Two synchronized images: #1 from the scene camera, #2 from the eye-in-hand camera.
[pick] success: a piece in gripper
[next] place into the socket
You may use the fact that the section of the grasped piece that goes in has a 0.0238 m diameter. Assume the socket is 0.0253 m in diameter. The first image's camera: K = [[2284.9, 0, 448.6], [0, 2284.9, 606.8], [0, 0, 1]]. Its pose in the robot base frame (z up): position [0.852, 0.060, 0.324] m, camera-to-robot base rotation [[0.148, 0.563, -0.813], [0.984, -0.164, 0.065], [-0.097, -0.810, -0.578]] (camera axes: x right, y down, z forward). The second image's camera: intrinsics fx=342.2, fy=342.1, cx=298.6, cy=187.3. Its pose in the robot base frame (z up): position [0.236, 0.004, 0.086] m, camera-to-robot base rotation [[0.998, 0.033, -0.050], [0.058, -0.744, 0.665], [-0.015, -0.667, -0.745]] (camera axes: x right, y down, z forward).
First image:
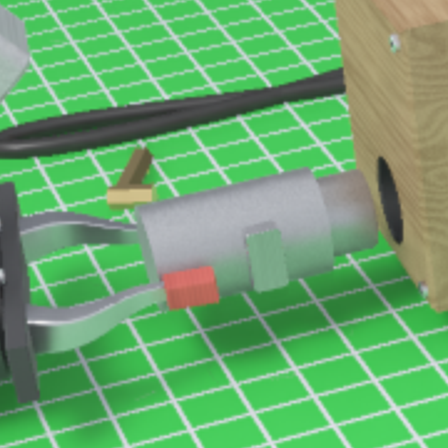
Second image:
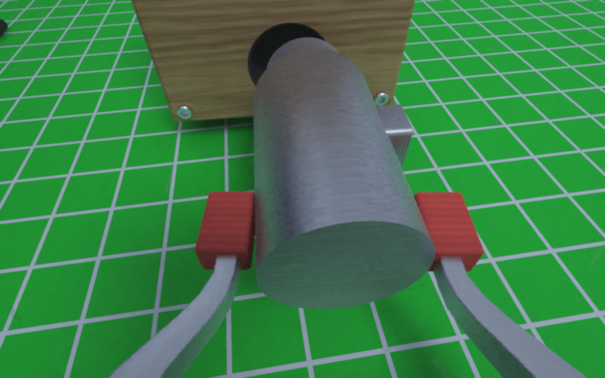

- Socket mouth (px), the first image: (389, 200)
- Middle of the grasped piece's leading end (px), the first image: (367, 207)
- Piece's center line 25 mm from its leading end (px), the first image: (286, 226)
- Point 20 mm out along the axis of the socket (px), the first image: (325, 215)
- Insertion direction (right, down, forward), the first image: [0.95, -0.25, 0.19]
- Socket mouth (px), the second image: (289, 65)
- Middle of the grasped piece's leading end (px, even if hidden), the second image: (304, 74)
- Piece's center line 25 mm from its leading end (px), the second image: (315, 125)
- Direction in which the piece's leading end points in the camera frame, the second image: [-0.10, -0.75, 0.66]
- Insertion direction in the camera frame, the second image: [-0.09, -0.74, 0.67]
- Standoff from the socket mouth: 8 mm
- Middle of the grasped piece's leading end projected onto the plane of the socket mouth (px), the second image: (302, 61)
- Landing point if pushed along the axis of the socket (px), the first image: (393, 201)

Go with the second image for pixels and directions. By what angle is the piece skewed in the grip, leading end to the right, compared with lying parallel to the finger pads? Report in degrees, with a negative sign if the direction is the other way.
-6.5

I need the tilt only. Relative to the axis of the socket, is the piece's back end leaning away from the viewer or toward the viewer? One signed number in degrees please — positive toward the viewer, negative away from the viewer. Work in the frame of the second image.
-0.6

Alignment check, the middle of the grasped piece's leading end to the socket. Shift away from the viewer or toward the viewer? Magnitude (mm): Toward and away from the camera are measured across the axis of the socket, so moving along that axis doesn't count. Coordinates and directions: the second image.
1 mm away
